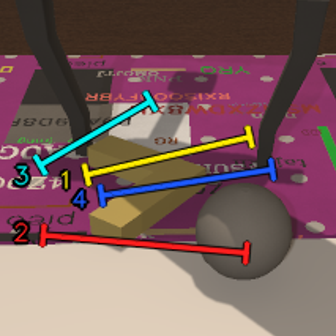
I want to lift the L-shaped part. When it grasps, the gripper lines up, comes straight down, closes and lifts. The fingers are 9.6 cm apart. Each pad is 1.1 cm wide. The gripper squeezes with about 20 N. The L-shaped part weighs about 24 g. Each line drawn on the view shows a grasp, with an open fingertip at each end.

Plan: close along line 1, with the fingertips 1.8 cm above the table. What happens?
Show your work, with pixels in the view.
Open fingertips: (86, 174) and (249, 137)
Way in: clear.
Between the pads: nothing. They close 0.7 cm short of it.
Answer: The fingers miss it, and close on air.
